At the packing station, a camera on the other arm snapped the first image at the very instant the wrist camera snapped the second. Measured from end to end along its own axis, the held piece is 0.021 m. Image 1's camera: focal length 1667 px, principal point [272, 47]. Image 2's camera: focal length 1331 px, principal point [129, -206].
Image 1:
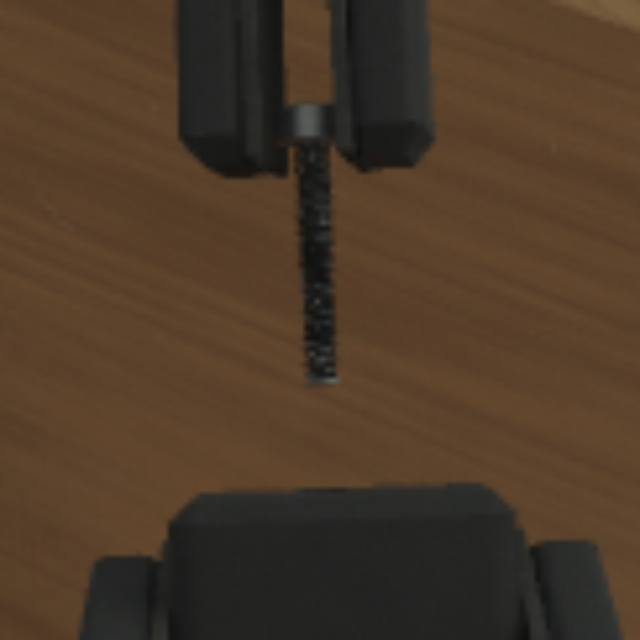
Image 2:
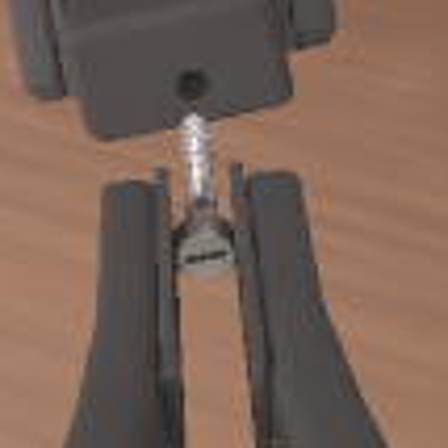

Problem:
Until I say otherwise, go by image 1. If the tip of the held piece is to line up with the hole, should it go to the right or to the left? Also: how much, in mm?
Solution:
0.0 mm
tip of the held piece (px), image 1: [322, 384]
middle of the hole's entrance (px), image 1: [326, 491]
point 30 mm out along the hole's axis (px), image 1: [309, 89]
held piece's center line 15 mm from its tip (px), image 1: [313, 183]
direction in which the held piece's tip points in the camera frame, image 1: [0.04, 0.98, -0.20]
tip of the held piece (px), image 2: [195, 125]
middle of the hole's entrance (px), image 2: [192, 85]
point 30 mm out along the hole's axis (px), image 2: [206, 267]
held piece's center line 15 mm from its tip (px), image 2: [202, 215]
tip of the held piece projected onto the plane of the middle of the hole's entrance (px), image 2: [192, 85]
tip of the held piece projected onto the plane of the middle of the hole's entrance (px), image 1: [326, 491]
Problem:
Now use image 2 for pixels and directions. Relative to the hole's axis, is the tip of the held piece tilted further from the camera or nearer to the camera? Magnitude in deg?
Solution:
0.0 degrees
